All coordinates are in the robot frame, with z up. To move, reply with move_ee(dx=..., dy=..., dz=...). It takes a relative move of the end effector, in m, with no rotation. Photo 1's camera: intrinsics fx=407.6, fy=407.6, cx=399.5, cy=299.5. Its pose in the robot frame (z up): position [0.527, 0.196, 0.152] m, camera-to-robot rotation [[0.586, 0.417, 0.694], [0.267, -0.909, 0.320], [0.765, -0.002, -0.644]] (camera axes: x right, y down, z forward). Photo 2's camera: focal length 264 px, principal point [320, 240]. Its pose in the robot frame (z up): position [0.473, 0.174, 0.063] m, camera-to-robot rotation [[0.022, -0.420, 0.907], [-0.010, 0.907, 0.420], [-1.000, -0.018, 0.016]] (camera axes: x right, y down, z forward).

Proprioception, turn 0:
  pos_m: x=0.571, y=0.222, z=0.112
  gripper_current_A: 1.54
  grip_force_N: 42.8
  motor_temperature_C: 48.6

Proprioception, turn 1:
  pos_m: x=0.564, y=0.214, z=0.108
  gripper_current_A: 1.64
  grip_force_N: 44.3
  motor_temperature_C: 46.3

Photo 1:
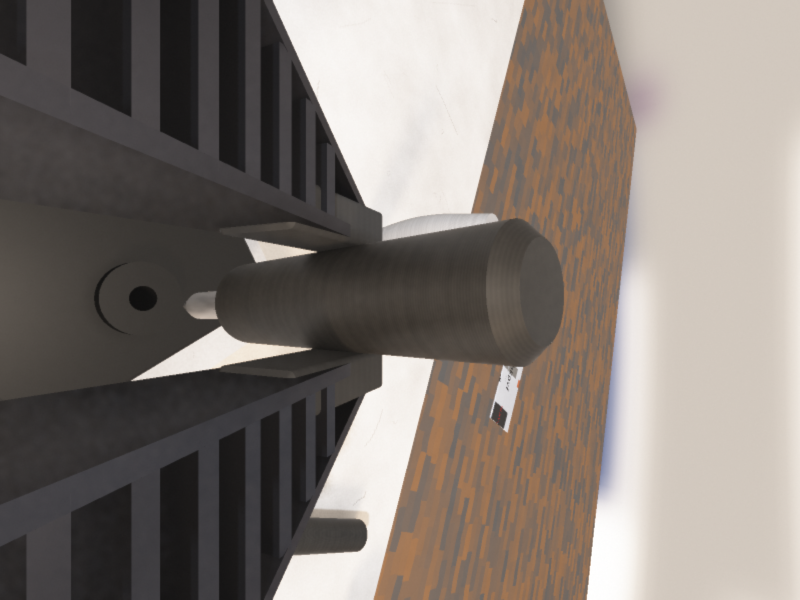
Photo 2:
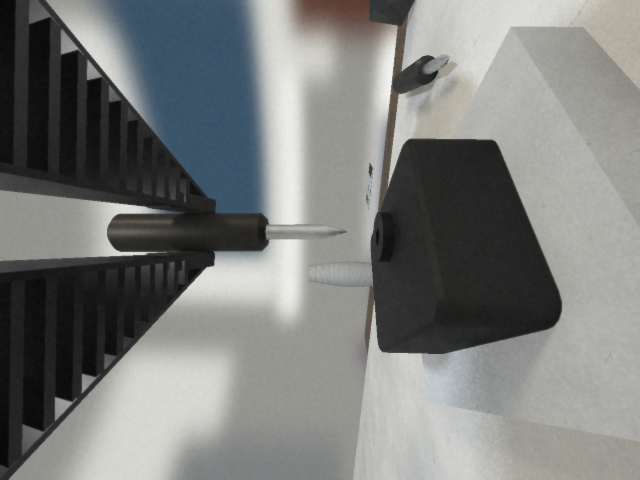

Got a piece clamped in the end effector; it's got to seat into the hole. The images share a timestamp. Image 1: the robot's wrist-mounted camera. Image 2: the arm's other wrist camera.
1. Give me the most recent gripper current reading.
1.64 A
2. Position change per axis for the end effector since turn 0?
x=-0.007, y=-0.008, z=-0.004
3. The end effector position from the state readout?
x=0.564, y=0.214, z=0.108
